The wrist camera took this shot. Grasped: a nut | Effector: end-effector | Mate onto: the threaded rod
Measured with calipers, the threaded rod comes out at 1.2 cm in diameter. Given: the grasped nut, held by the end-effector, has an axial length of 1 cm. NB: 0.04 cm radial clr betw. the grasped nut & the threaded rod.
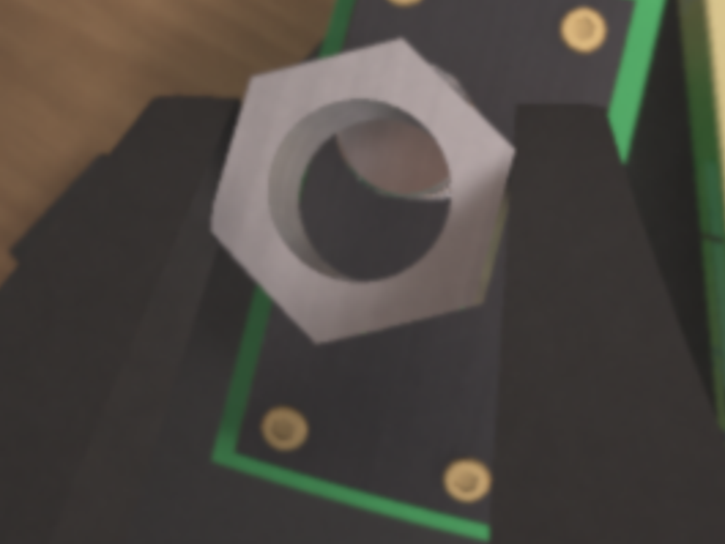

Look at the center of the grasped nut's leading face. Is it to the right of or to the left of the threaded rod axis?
Left
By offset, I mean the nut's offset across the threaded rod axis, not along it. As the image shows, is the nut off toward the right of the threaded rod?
No
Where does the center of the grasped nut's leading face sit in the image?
(380, 201)
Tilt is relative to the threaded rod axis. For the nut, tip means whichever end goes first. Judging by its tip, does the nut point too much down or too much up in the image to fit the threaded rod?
down
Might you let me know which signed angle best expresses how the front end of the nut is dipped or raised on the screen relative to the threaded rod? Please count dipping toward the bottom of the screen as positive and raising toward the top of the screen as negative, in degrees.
+5°
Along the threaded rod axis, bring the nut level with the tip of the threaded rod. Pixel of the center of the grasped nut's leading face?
(392, 200)
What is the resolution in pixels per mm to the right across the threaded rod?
11.9
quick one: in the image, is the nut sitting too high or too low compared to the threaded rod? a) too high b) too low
b
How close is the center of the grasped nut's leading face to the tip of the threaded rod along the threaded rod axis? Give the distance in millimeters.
Can't tell exactly when looking along the axis: roughly 1 to 13 mm. A look from the side would settle it.
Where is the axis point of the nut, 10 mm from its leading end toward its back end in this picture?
(359, 190)
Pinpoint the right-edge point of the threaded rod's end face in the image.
(473, 130)
